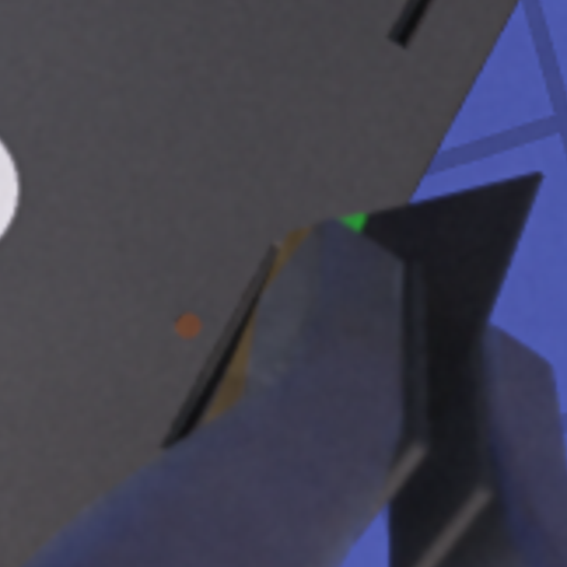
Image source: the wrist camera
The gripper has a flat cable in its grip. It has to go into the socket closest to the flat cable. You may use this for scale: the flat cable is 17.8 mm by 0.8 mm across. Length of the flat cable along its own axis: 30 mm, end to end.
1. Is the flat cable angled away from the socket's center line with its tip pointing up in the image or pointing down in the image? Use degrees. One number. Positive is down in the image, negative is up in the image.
+9

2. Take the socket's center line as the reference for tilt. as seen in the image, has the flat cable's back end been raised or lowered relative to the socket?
it's been raised.
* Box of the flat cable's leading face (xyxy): [193, 231, 296, 455]
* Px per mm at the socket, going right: 12.0
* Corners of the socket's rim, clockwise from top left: (275, 244), (291, 254), (180, 454), (163, 445)
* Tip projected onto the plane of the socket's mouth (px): (175, 320)
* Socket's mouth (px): (228, 348)

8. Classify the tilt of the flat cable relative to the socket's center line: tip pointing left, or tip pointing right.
Left

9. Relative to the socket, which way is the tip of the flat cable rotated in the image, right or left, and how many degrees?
Left, 17 degrees

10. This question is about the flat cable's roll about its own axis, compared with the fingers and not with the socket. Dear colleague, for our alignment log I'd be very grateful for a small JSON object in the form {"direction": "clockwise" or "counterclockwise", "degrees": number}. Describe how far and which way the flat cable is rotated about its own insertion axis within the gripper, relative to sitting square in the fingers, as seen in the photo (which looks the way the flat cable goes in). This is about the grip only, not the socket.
{"direction": "counterclockwise", "degrees": 7}

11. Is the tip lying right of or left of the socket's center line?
Left

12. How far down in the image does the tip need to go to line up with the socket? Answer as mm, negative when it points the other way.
+2.4

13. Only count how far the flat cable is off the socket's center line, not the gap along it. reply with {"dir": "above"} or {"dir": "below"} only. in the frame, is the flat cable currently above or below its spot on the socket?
{"dir": "above"}
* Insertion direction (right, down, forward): [-0.34, 0.03, 0.94]
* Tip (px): (246, 341)
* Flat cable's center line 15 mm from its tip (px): (362, 319)
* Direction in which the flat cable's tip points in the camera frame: [-0.60, 0.18, 0.78]
